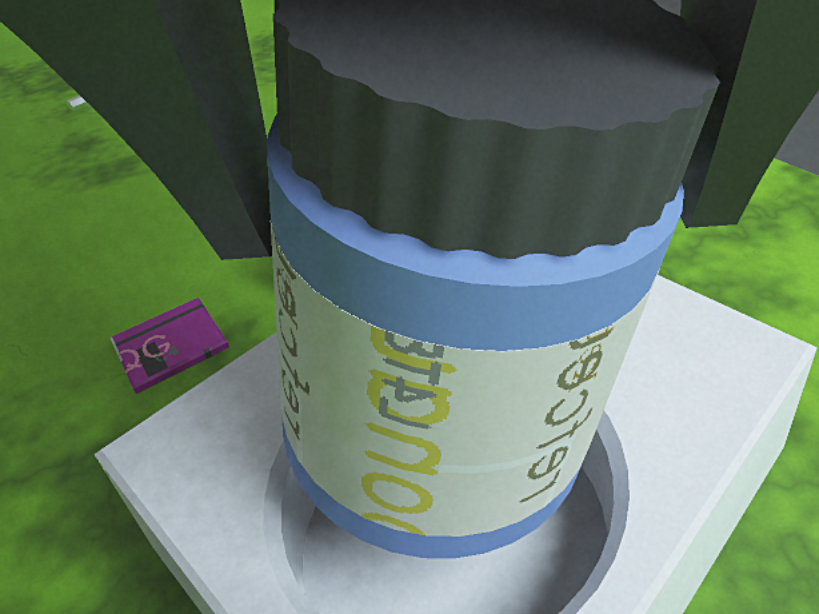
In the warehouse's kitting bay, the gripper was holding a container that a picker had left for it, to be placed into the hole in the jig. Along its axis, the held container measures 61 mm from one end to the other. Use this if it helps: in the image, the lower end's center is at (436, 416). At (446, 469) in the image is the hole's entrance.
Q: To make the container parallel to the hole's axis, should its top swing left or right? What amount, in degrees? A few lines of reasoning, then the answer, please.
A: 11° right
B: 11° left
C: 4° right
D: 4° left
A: Lower end at (436, 416)
50 mm back along its center line: (485, 119)
If it were straight, that would be at (392, 110)
The difference has a component of 89.1 px right
At about 9.61 px/mm, that's 89.1 / 9.61 = 9.3 mm
Its top leans asin(9.3 / 50) = 11° that way, so its lower end points left
=> B
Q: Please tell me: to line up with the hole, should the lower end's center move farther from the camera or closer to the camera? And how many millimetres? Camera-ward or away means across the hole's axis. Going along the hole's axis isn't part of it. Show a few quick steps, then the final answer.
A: Lower end at (436, 416), hole at (446, 469)
Gap along the axis ≈ 5.1 mm
Pushed straight in, it lands at (439, 438)
Its miss has a component of 31.4 px farther from the camera
Scale that way ≈ 5.8 px/mm
Offset = 31.4 / 5.8 = 5.4 mm
=> 5.4 mm closer
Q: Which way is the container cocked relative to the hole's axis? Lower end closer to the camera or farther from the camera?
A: Farther
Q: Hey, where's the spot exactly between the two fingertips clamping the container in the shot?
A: (478, 229)
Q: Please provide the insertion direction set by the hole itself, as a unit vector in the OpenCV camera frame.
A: [0.05, 0.81, 0.58]
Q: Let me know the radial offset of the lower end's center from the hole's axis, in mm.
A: 5.4
